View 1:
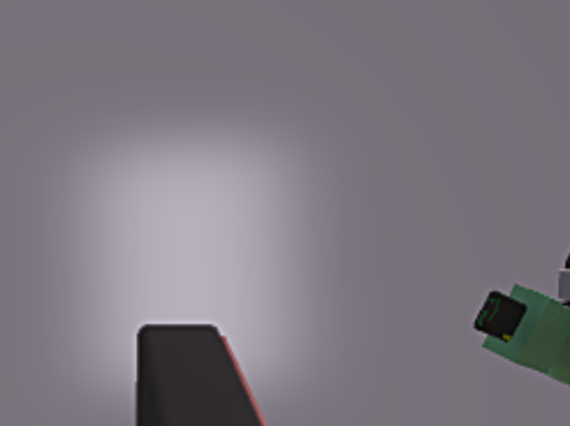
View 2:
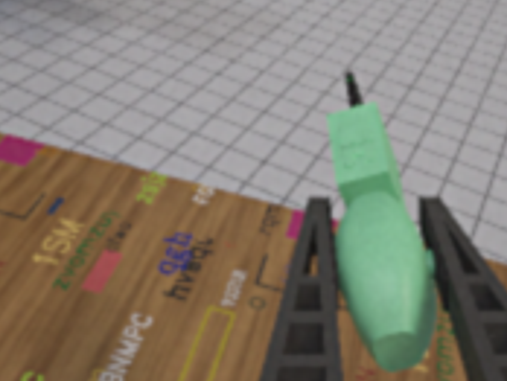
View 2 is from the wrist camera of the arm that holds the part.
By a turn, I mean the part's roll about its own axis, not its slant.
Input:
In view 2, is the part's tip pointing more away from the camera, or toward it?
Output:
away

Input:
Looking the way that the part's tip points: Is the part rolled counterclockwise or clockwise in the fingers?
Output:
counterclockwise

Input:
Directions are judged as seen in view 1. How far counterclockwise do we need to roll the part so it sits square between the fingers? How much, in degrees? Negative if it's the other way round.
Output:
+17

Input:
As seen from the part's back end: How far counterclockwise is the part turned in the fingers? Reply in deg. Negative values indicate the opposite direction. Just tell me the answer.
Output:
+17

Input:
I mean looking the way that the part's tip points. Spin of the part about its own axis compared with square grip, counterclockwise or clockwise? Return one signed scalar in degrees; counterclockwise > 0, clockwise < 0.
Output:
+17
